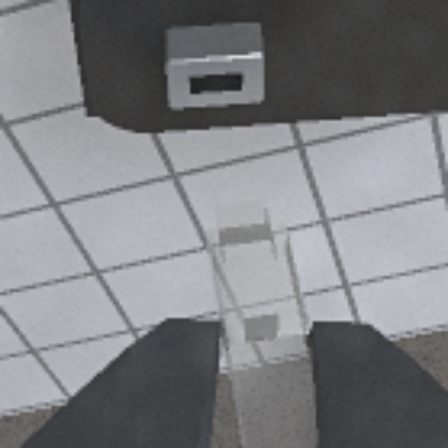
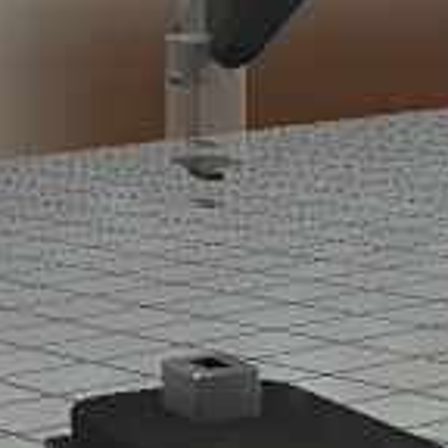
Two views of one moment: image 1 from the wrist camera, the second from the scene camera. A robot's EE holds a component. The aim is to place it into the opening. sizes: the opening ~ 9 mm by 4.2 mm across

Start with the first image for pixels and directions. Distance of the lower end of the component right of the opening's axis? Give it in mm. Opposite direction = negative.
1.8
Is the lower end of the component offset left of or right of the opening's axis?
right
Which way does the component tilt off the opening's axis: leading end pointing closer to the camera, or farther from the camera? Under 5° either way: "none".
none
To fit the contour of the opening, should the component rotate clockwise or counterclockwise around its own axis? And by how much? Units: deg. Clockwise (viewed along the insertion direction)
0°
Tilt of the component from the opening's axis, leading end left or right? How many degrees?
left, 4°
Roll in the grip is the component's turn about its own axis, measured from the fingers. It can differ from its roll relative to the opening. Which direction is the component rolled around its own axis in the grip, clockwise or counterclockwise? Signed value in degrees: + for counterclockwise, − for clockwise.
-1
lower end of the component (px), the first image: [239, 209]
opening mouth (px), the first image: [215, 83]
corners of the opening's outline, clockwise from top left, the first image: [189, 76], [242, 72], [242, 90], [189, 94]
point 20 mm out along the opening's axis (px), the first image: [225, 175]
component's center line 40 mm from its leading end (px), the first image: [285, 436]
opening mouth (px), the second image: [209, 363]
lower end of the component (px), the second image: [206, 203]
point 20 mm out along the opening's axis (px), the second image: [204, 244]
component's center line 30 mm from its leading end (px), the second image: [205, 20]
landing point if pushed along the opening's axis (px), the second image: [213, 364]
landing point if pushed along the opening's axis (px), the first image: [226, 82]
